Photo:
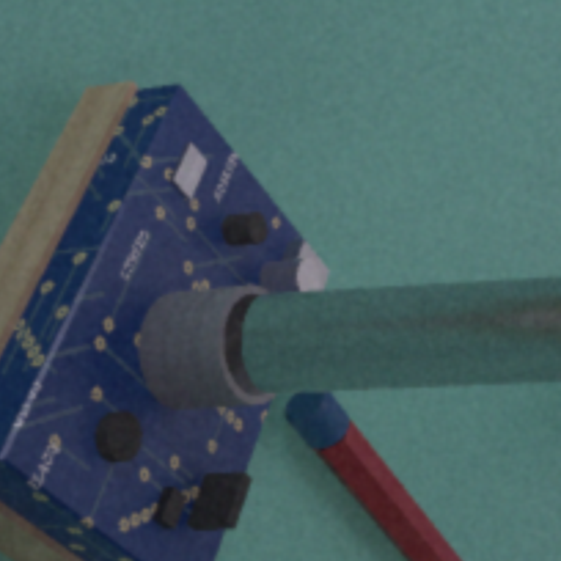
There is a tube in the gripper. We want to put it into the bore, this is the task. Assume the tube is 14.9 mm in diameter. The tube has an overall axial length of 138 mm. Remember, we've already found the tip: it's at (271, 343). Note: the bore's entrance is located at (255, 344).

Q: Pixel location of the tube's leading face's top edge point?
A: (269, 293)
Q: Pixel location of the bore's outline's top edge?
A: (252, 293)
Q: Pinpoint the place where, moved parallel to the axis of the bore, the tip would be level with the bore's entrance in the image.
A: (204, 348)
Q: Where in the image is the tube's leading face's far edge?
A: (298, 340)
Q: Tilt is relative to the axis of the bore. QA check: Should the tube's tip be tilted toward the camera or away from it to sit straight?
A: The tip should be tilted 2° away from the camera.
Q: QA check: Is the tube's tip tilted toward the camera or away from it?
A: The tip is tilted 2° toward the camera.
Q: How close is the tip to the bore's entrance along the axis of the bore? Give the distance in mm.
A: 11.4 mm
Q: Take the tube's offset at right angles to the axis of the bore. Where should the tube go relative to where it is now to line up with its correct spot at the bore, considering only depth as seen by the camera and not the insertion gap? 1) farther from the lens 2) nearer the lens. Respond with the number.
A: 1
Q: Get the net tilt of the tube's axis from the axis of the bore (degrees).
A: 2°
